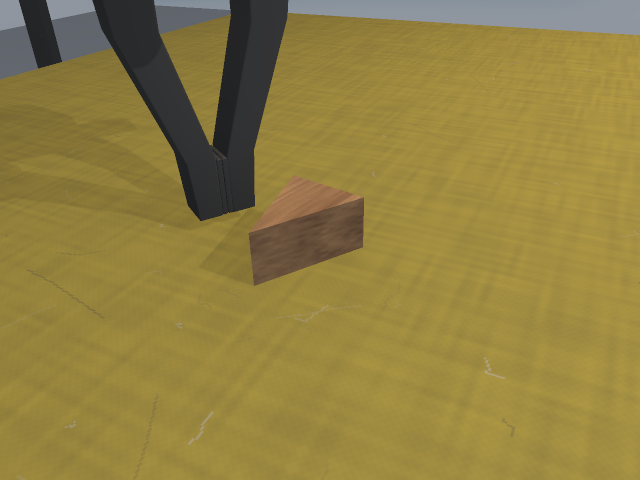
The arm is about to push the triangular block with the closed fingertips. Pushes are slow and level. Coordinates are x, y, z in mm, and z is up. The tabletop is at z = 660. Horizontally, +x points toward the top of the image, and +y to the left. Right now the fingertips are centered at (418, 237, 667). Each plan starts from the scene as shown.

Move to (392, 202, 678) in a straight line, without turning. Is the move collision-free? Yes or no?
No

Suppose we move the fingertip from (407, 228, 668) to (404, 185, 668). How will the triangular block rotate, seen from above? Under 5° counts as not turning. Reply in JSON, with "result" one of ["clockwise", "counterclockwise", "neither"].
{"result": "clockwise"}

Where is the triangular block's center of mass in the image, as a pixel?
(304, 225)

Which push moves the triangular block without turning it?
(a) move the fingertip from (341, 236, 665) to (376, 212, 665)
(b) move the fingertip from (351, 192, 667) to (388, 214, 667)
(a)

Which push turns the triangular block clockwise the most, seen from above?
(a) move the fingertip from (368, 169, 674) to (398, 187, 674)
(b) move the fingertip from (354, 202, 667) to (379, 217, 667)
(b)

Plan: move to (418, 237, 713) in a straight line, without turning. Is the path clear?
Yes.

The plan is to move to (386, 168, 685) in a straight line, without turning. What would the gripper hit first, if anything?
The triangular block

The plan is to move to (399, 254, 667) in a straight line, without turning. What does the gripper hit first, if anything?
Nothing
